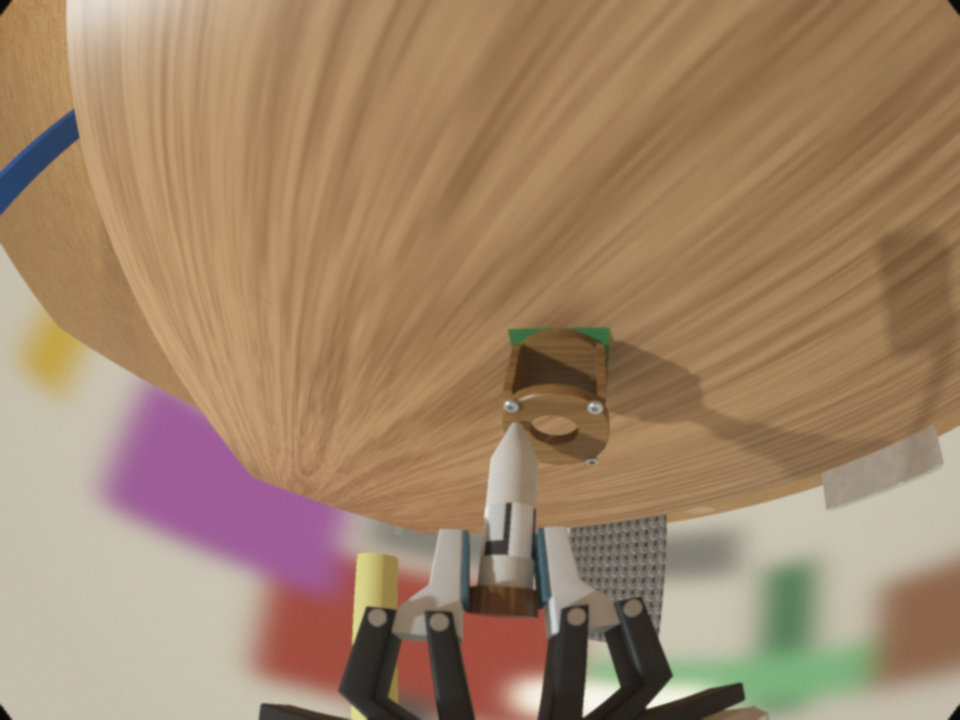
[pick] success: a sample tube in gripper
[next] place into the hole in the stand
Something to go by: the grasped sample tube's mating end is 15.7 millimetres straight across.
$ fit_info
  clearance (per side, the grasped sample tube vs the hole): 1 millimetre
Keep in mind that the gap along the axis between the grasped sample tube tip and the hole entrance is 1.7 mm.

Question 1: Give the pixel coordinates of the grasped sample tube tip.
[516, 425]

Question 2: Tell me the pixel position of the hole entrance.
[553, 430]

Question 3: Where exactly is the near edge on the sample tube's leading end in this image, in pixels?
[516, 422]

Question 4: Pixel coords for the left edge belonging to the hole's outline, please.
[529, 427]

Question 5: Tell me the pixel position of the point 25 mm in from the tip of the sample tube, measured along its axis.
[512, 491]

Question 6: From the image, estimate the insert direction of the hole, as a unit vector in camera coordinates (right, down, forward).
[0.21, -0.69, 0.69]

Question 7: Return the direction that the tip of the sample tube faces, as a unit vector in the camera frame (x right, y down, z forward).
[0.10, -0.74, 0.67]

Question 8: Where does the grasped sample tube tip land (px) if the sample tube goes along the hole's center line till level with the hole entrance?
[517, 421]

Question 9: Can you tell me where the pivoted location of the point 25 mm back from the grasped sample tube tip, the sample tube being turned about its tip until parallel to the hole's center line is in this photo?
[504, 489]

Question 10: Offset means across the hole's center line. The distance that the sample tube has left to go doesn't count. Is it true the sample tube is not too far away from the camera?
Yes

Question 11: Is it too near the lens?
Yes

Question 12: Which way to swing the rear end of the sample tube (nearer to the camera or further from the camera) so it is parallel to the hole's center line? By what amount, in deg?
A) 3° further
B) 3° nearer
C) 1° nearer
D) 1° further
B

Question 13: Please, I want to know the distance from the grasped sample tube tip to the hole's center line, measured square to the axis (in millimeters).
13.5
